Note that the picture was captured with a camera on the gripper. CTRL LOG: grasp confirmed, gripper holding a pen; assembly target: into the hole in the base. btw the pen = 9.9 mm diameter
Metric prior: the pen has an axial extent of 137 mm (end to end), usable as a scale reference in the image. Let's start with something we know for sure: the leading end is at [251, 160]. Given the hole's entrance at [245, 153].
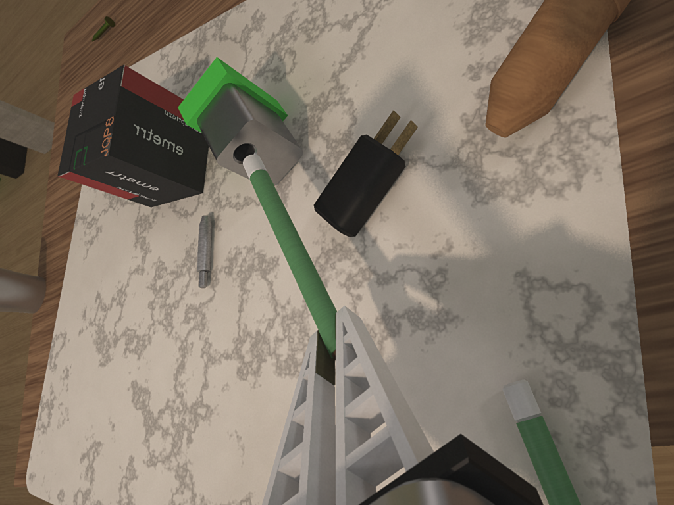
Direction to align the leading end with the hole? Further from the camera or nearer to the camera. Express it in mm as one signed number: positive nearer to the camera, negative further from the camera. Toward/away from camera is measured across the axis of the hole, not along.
-4
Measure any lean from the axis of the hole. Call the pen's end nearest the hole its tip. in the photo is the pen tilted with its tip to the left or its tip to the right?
right
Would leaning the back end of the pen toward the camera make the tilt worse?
Yes
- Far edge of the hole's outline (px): [249, 160]
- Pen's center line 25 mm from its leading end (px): [266, 191]
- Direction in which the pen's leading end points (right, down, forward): [-0.40, -0.72, 0.57]
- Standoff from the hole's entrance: 11 mm
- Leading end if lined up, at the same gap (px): [252, 166]
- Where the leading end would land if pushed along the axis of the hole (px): [244, 148]
